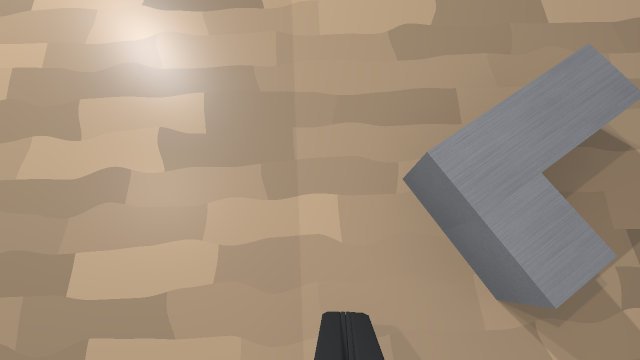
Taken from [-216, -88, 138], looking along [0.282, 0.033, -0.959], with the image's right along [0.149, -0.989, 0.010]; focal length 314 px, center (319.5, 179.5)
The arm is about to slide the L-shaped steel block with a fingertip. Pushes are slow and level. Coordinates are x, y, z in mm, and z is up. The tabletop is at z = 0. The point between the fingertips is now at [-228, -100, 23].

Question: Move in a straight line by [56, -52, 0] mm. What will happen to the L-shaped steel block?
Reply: It slides along with almost no turn.

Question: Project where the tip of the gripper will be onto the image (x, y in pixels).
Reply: [498, 182]

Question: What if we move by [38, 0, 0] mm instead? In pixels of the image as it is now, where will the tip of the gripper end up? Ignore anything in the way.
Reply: [357, 207]
